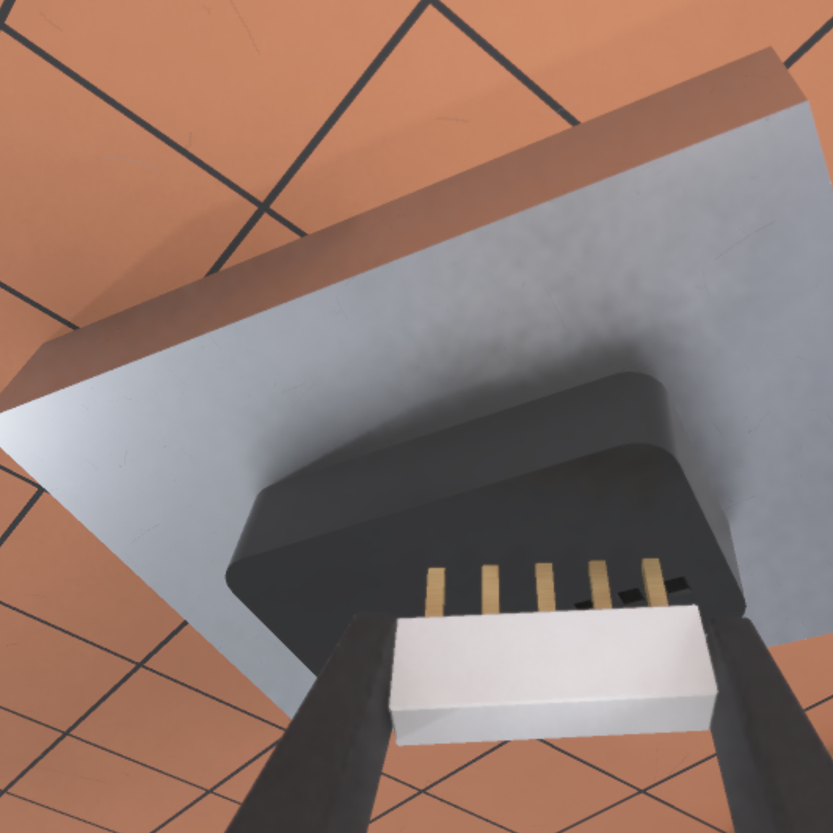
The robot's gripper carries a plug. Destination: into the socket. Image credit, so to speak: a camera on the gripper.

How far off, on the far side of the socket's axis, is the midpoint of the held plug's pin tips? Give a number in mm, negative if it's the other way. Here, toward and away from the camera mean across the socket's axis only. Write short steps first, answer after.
Leading end at [543, 568], socket at [586, 609]
Gap along the axis ≈ 7.8 mm
Pushed straight in, it lands at [544, 527]
Its miss has a component of 81.2 px toward the camera
Scale that way ≈ 3.96 px/mm
Offset = 81.2 / 3.96 = 20.5 mm
Final answer: -20.5
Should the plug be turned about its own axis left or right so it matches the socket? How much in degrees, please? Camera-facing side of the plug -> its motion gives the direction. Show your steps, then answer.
Across its leading end, its midline runs from [428, 573] to [657, 563]
Matched to the socket, that would run from [441, 601] to [651, 533]
So it's rolled about 24° right
Final answer: 24° left
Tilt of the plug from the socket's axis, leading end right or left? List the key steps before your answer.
Leading end at [543, 568]
20 mm back along its center line: [552, 695]
If it were straight, that would be at [541, 694]
The difference has a component of 11.5 px right
At about 7.67 px/mm, that's 11.5 / 7.67 = 1.5 mm
Its tail end leans asin(1.5 / 20) = 4° that way, so its leading end points left
Final answer: left
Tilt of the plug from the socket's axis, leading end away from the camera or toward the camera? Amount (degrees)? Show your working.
If it were straight, the plug would be seen about 52° from end-on
It's seen about 53° from end-on
Its tail end leans 53 - 52 = 1° away from the camera, so its leading end points toward the camera
Final answer: 1° toward
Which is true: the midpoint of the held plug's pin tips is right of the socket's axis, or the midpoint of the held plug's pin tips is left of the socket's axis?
left
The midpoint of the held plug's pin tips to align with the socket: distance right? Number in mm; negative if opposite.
6.7
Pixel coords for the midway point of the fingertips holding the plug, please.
[551, 657]
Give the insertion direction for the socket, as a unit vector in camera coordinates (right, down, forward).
[0.03, -0.56, 0.83]
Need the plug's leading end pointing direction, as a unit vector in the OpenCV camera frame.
[-0.04, -0.57, 0.82]
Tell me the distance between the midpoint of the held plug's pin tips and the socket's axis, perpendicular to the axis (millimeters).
21.6
